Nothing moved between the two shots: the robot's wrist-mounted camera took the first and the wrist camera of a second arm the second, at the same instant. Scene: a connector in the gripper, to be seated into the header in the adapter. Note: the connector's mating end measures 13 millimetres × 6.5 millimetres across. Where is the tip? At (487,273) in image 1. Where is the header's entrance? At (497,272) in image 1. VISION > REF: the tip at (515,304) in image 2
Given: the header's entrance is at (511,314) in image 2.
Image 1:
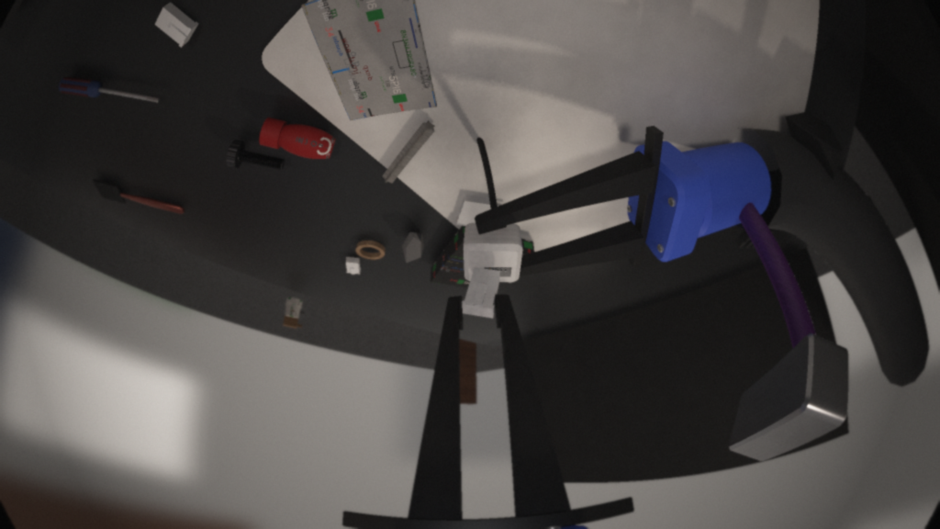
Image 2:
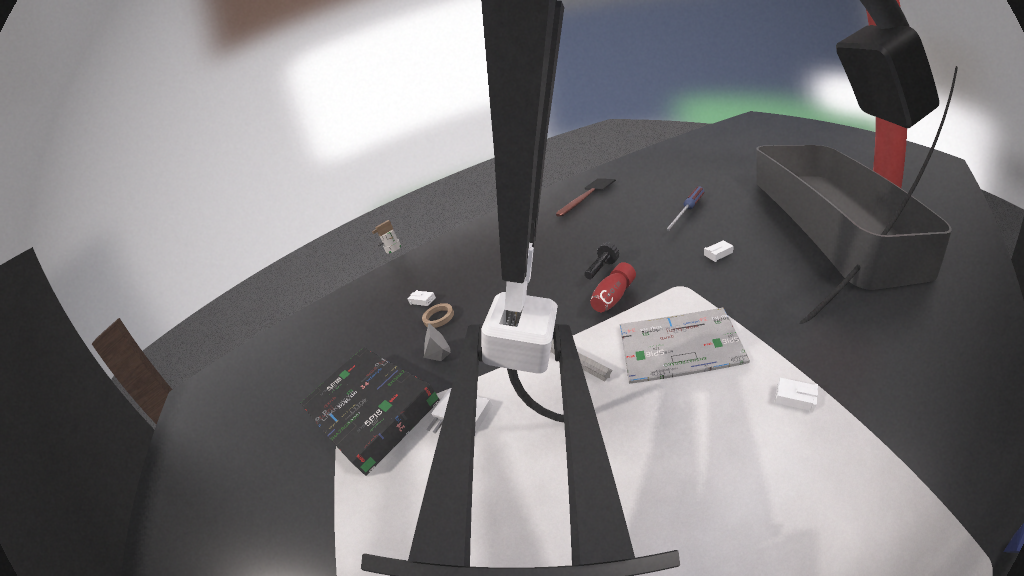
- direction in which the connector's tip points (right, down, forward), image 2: [-0.08, 0.91, 0.40]
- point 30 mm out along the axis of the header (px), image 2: (515,245)
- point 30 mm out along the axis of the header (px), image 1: (498,321)
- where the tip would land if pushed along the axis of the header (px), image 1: (487,271)
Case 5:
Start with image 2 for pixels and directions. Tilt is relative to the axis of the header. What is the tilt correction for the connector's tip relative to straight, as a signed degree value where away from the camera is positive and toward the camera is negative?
+10°
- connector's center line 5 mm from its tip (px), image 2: (516,293)
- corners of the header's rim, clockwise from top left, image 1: (484,267), (511,267), (510,277), (484,276)
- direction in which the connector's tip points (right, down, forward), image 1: [0.22, -0.70, 0.68]
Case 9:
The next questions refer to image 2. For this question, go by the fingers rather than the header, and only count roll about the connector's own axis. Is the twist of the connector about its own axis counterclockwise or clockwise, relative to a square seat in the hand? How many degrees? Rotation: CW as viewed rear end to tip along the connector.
0°
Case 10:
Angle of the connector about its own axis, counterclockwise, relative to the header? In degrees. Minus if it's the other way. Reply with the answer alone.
1
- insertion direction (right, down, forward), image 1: [0.04, -0.71, 0.70]
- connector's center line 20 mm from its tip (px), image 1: (479,304)
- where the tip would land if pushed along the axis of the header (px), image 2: (515,307)
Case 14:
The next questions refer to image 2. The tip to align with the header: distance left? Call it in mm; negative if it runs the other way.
1
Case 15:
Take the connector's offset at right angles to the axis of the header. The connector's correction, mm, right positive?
-1 mm
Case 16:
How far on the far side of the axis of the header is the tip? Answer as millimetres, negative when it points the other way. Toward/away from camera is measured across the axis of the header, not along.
5
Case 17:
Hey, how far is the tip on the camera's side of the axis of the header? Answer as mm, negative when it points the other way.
-5
